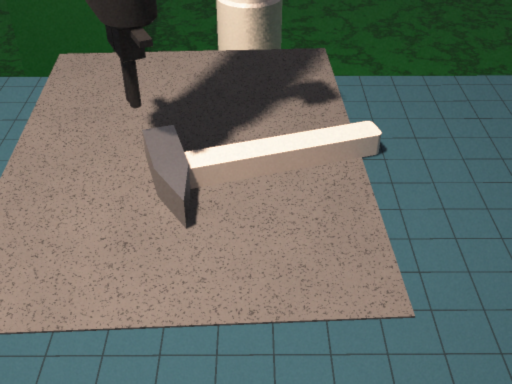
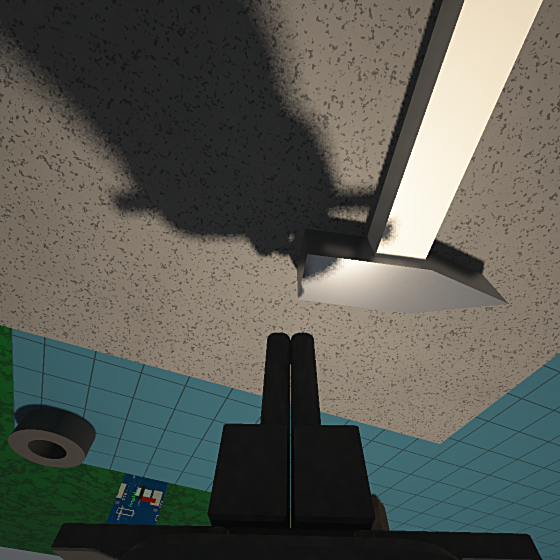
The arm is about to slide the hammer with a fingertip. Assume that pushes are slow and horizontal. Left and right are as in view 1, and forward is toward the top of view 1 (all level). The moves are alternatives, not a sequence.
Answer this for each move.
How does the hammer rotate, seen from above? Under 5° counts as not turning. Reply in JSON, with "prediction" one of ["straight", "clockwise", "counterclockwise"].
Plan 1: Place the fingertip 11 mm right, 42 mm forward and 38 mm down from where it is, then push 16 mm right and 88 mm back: {"prediction": "counterclockwise"}
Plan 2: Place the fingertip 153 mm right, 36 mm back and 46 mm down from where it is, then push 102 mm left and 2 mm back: {"prediction": "counterclockwise"}
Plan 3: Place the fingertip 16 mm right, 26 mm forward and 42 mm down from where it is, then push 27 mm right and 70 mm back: {"prediction": "straight"}
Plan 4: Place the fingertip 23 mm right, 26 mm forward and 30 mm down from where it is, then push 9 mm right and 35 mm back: {"prediction": "straight"}
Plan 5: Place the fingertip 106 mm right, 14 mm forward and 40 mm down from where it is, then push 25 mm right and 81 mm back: {"prediction": "clockwise"}
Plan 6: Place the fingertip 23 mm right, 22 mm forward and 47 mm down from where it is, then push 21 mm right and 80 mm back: {"prediction": "straight"}
